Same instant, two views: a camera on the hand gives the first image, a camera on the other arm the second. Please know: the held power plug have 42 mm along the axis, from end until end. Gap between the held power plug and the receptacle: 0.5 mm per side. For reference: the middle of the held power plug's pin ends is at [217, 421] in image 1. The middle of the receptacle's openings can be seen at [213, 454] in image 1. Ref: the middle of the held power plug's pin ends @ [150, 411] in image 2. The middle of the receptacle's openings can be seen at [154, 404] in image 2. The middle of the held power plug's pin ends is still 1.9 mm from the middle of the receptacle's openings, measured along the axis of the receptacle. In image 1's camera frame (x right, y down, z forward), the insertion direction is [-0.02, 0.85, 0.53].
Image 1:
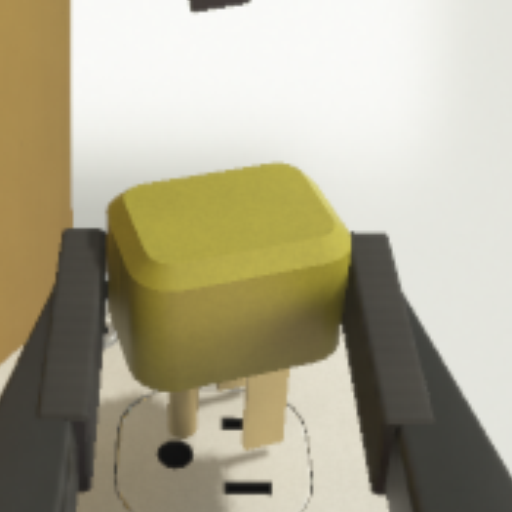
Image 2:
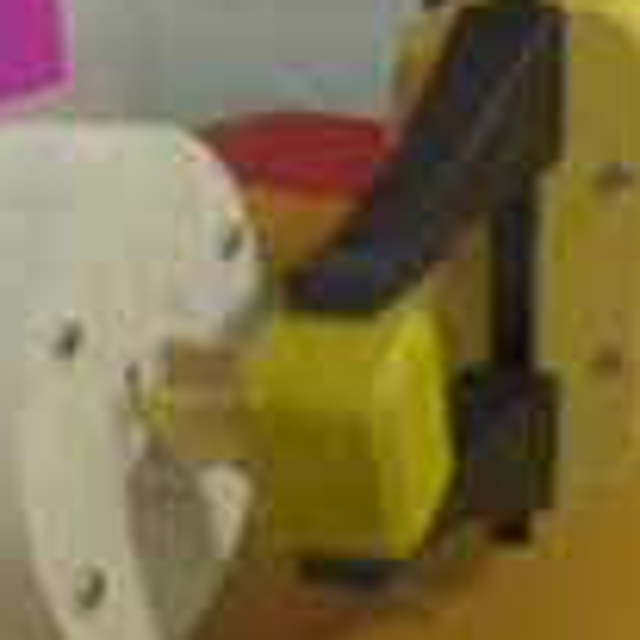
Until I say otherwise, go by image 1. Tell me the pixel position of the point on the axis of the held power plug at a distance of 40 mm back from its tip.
[227, 220]
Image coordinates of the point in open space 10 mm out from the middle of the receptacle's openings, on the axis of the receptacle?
[215, 409]
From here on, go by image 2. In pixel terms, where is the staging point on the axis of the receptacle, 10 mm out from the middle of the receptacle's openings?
[215, 410]
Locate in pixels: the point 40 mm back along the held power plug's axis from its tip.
[411, 436]
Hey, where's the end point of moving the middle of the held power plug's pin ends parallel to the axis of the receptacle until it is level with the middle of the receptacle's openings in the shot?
[138, 410]
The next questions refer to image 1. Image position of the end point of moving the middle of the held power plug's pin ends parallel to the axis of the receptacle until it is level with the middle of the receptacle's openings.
[217, 429]
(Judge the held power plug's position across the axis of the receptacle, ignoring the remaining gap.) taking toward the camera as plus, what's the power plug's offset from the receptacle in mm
-5.1 mm
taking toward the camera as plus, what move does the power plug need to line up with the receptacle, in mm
+5.1 mm
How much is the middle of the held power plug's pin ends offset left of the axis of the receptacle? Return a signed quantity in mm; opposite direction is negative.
-0.5
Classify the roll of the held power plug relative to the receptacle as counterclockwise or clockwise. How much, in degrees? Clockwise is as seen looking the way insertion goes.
counterclockwise, 17°
